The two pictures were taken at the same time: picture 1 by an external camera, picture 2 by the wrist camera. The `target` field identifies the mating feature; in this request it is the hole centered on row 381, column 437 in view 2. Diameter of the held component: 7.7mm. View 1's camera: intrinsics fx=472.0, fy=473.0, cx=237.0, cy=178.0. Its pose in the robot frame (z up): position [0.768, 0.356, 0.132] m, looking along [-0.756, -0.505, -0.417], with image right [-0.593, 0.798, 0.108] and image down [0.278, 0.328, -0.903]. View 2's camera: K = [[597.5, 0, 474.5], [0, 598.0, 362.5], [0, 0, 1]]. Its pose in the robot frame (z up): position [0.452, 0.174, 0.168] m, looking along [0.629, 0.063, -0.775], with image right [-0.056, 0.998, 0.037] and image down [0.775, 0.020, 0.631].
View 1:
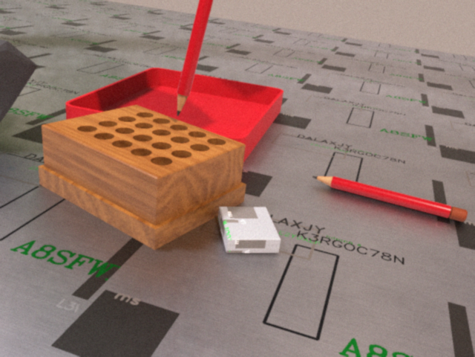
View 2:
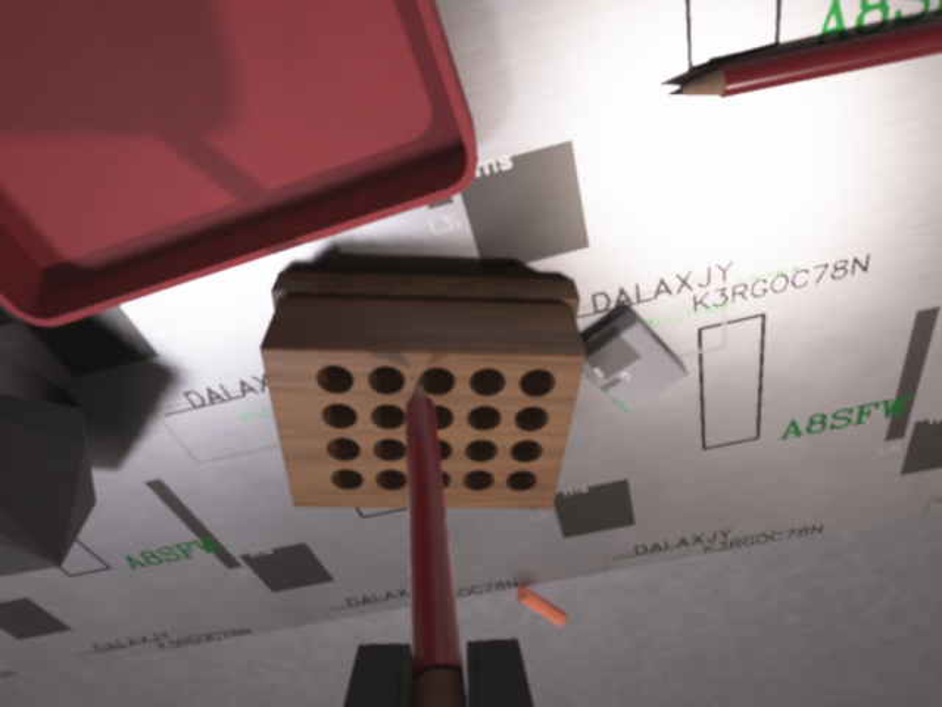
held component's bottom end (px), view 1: [177, 115]
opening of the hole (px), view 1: [178, 127]
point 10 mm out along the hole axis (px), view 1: [179, 111]
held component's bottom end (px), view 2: [418, 381]
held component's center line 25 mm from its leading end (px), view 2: [421, 433]
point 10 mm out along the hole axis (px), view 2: [436, 405]
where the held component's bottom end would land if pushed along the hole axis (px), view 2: [419, 370]
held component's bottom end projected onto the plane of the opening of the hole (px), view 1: [177, 123]
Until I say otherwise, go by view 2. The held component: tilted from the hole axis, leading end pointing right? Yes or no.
no
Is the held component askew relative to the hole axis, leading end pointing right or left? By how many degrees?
4° left
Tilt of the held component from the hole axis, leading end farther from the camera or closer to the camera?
farther
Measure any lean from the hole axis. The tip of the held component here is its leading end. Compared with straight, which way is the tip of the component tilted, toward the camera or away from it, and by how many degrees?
Away from the camera, 11°
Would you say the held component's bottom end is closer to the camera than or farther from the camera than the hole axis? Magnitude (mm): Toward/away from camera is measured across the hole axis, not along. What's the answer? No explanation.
4.1 mm closer
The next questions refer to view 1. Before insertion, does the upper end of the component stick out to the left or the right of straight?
right
